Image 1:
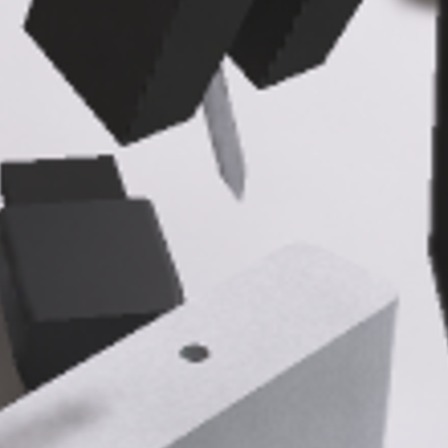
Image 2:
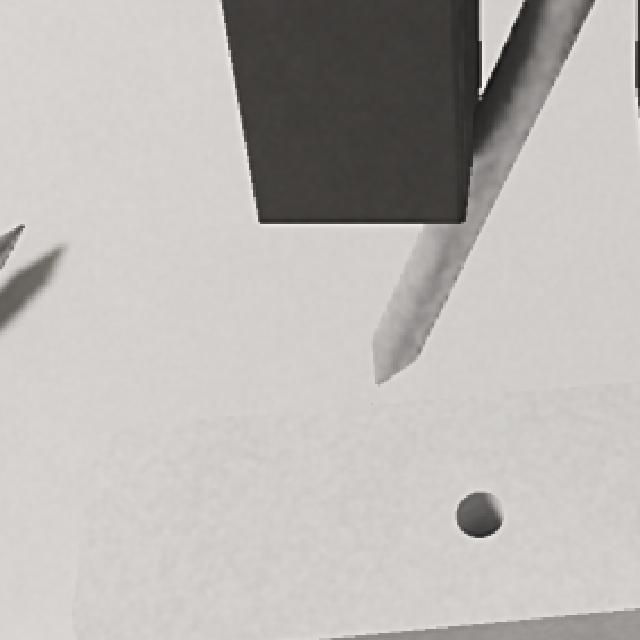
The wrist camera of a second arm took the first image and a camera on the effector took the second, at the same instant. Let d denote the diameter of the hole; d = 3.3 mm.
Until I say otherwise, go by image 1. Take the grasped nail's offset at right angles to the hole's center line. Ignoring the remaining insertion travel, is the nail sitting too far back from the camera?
Yes.
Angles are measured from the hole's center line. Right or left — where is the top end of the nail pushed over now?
It is pushed over to the left.
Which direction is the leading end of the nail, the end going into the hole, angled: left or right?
right
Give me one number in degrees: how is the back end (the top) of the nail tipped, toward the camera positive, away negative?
+14°
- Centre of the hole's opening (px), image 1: (194, 353)
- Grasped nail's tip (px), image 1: (240, 201)
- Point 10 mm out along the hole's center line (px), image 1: (198, 274)
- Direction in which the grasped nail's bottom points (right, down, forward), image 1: [0.19, 0.75, 0.64]
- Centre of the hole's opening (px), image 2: (480, 514)
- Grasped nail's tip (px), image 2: (378, 382)
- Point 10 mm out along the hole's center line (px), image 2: (474, 443)
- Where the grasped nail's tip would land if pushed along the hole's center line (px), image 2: (399, 511)
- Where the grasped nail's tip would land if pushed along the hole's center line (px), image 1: (233, 336)
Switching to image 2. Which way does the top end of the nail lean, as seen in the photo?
Right
